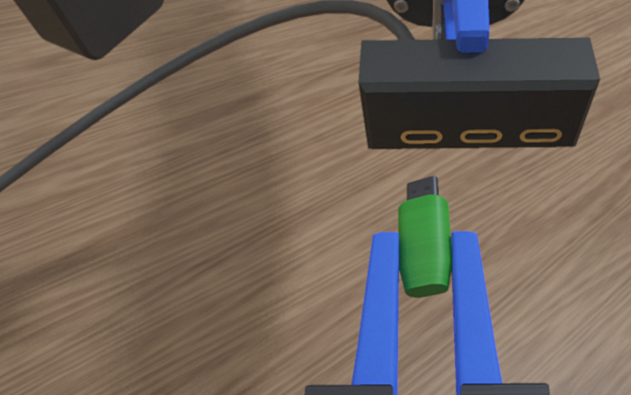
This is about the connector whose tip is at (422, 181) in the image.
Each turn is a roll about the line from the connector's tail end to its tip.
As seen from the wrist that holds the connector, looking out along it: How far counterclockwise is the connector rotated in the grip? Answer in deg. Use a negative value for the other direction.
23
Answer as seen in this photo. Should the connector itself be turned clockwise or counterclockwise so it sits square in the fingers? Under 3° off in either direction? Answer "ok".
Clockwise
